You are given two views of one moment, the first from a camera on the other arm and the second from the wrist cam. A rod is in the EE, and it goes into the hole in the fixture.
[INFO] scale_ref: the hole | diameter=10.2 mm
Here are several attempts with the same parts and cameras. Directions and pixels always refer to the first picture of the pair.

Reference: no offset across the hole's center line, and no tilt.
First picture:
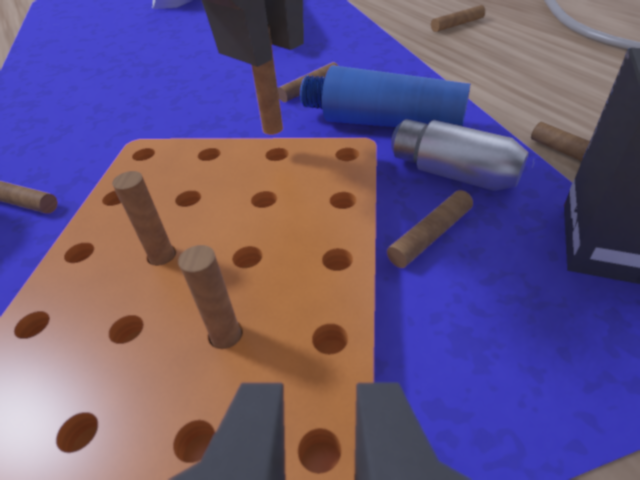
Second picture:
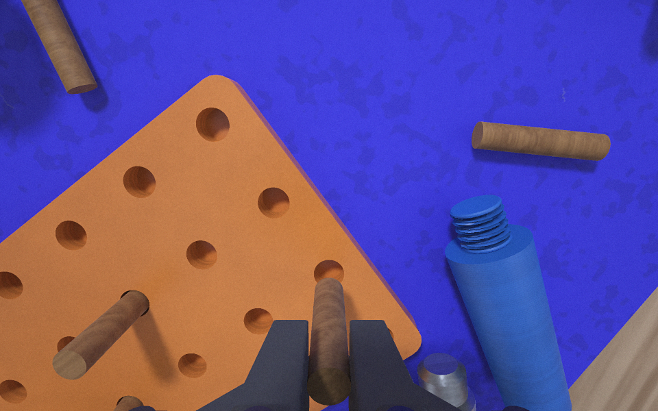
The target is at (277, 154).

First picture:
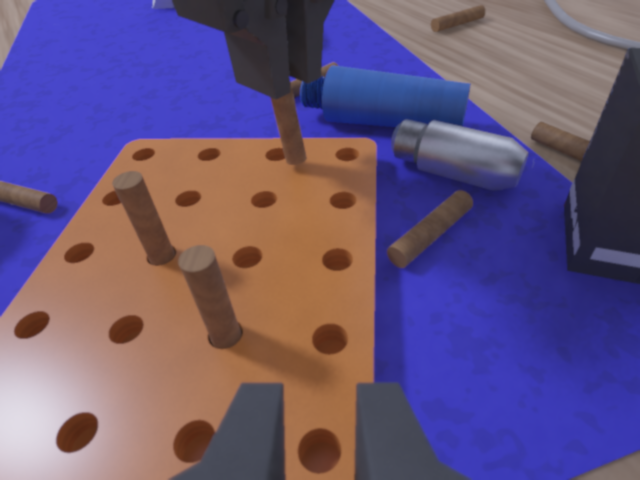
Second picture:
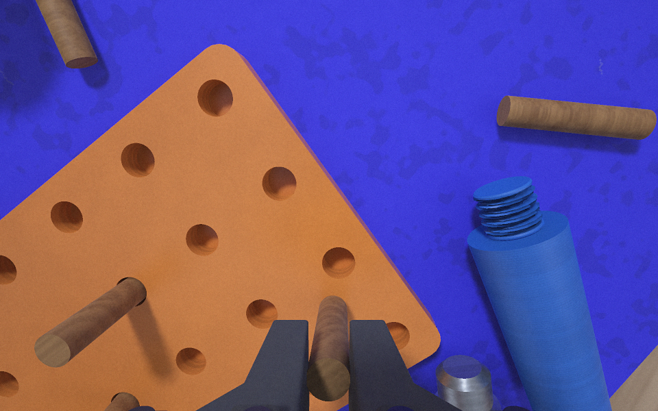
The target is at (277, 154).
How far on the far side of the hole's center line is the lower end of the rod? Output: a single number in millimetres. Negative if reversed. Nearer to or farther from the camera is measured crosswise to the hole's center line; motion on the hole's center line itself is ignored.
-11.2
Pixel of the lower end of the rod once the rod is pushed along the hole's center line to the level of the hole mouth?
(297, 167)
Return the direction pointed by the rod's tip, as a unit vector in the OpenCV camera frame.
[0.17, 0.77, 0.61]

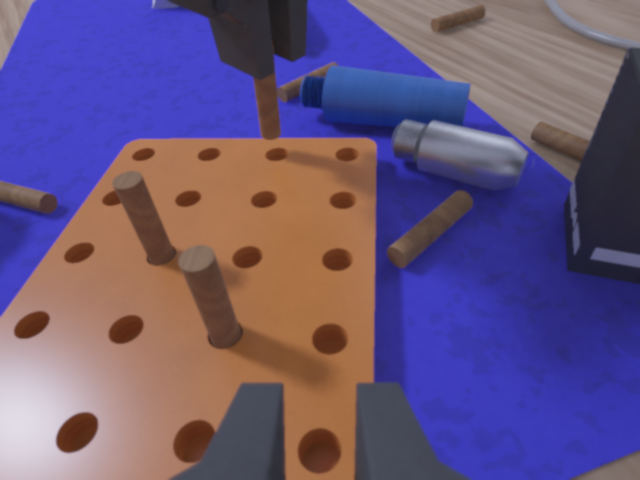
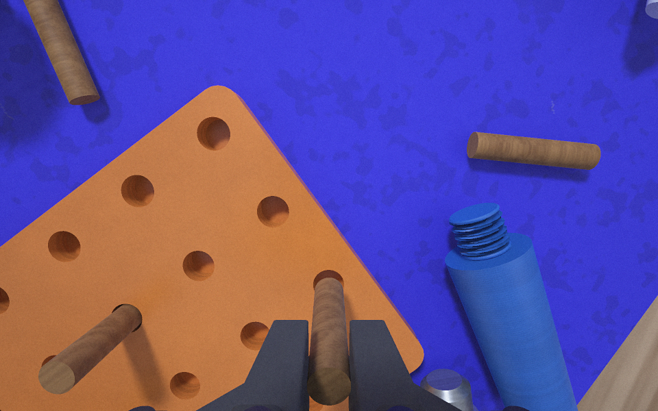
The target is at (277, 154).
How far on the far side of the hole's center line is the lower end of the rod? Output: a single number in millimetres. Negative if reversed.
+1.2
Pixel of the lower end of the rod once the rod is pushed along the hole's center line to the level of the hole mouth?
(274, 153)
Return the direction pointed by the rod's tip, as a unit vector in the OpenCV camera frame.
[0.01, 0.66, 0.75]
